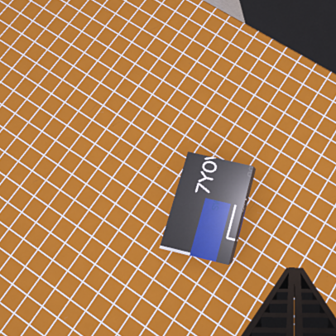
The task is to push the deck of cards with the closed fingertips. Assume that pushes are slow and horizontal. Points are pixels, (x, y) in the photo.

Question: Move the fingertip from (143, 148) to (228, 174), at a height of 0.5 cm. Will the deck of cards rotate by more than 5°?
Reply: Yes
